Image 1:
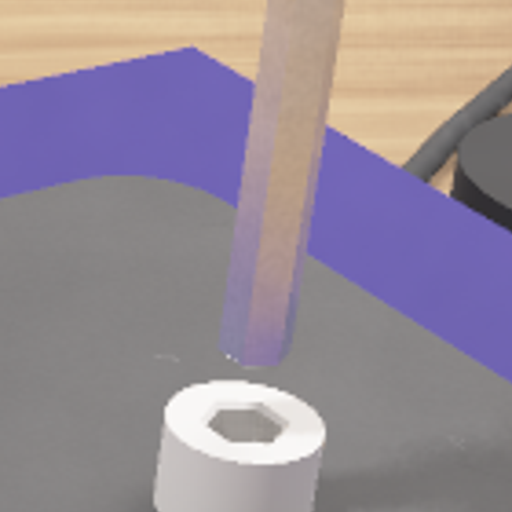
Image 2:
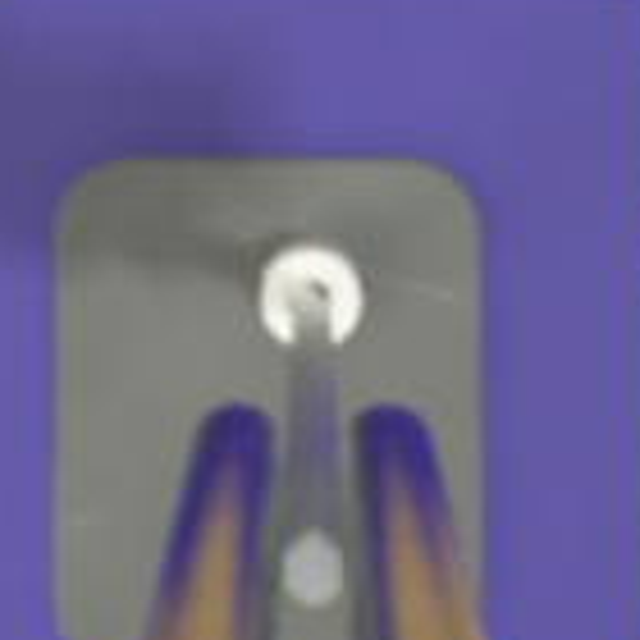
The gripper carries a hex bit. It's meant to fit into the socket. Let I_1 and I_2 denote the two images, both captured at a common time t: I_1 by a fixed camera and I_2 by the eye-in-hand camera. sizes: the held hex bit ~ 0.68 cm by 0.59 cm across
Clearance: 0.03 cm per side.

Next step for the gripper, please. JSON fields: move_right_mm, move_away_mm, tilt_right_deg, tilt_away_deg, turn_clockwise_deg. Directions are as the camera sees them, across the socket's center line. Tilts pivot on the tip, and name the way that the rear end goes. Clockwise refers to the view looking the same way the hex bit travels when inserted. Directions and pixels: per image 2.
{"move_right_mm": -0.2, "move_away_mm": -0.1, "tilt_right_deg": 0, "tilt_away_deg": 0, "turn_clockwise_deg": 0}
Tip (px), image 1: [253, 353]
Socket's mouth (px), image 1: [245, 421]
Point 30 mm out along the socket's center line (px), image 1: [291, 124]
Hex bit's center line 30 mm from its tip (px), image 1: [299, 47]
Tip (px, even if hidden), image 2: [311, 314]
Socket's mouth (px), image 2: [310, 300]
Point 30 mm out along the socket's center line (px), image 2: [310, 363]
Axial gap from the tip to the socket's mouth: 7 mm
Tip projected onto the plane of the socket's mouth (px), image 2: [311, 301]
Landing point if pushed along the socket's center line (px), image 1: [243, 421]
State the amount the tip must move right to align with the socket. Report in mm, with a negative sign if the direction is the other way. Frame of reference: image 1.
0
